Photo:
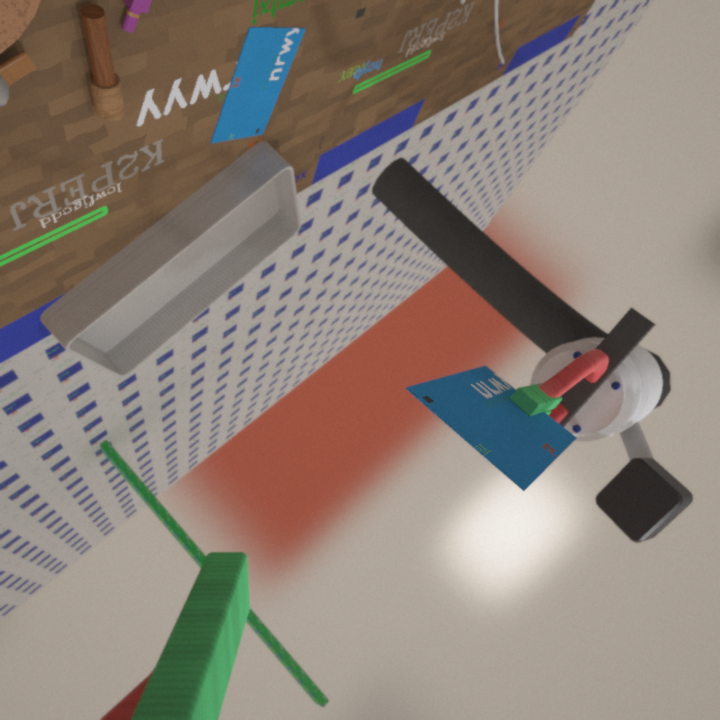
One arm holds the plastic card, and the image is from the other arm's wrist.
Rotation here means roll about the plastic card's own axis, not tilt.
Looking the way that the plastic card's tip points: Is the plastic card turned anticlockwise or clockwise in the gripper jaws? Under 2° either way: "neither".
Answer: neither
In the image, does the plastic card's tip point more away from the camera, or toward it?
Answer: toward
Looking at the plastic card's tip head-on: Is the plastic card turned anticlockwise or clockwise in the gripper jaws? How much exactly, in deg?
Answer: 1° anticlockwise
